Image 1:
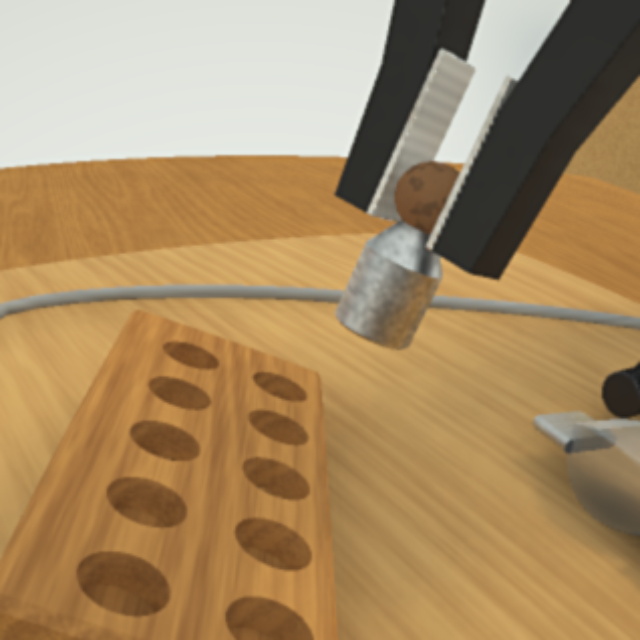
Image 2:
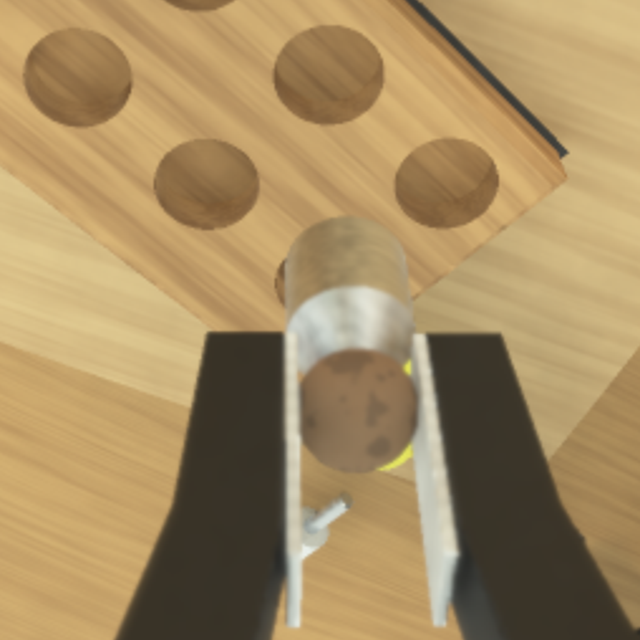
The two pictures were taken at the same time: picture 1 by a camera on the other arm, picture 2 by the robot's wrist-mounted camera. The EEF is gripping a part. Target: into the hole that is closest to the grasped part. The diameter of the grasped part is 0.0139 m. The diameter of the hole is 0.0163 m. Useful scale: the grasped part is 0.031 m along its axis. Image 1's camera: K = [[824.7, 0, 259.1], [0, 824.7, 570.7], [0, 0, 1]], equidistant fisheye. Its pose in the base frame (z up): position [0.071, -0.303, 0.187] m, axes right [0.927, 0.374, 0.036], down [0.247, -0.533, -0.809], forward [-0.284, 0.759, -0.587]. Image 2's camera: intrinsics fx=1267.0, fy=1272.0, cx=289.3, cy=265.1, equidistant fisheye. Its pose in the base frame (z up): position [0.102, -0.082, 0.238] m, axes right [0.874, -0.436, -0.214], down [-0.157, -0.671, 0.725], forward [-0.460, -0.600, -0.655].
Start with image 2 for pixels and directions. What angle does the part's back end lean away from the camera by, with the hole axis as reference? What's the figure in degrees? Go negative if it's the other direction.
0
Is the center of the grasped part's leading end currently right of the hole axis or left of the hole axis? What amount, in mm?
0.1 mm right
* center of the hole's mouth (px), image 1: (273, 543)
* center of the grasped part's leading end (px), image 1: (371, 330)
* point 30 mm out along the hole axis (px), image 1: (334, 414)
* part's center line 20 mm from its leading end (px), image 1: (420, 226)
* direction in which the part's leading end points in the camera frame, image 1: [-0.35, 0.75, 0.56]
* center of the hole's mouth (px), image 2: (329, 75)
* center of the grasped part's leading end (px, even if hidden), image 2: (345, 265)
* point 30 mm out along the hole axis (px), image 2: (337, 181)
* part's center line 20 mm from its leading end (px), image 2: (354, 376)
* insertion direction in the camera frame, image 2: [-0.01, -0.57, 0.82]
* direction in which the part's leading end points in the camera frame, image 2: [-0.01, -0.57, 0.82]
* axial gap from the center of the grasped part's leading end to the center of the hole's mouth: 47.3 mm
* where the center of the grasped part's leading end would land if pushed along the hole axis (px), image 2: (330, 80)
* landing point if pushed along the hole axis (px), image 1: (271, 544)
